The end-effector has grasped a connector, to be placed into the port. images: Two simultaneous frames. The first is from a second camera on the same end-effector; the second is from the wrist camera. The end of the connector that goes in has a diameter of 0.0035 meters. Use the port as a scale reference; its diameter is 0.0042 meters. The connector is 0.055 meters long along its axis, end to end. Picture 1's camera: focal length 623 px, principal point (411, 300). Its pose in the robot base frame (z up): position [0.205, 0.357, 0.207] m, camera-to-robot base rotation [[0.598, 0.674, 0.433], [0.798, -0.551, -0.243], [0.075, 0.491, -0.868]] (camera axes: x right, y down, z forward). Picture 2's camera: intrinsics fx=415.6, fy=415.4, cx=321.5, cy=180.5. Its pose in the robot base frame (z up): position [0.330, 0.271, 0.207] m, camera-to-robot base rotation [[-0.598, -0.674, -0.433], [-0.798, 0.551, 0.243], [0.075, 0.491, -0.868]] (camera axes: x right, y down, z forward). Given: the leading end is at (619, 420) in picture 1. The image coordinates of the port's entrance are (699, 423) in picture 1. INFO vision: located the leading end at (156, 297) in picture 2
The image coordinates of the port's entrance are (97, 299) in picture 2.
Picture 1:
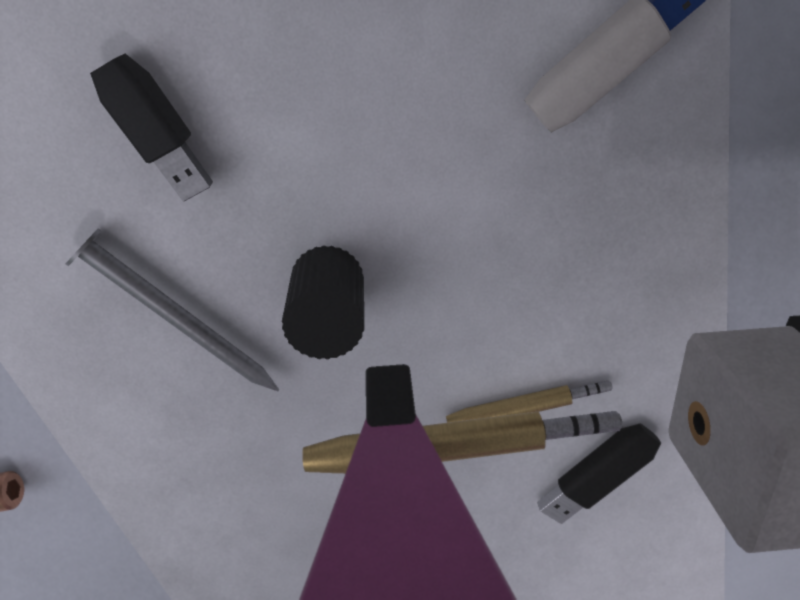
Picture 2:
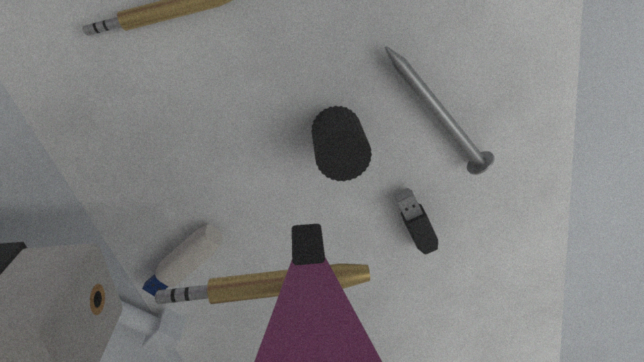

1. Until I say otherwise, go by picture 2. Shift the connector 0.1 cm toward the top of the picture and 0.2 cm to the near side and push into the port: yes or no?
No. Swing the connector's tail end 2° to the far side, pivoting on its leading end. Then make that move, and guide it straight in.
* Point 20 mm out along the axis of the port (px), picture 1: (587, 432)
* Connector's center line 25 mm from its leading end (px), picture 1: (478, 438)
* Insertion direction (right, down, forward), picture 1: [1.00, -0.07, 0.05]
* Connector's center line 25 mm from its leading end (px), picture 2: (253, 286)
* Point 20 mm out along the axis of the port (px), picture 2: (177, 292)
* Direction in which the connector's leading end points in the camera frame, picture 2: [-0.99, 0.11, -0.02]
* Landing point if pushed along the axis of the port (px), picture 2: (100, 302)
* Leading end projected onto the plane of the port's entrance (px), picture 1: (699, 413)
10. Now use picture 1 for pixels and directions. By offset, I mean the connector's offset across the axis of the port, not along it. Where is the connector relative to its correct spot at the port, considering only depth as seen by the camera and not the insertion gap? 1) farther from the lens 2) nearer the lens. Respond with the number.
2
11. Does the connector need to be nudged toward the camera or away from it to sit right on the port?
Away from it
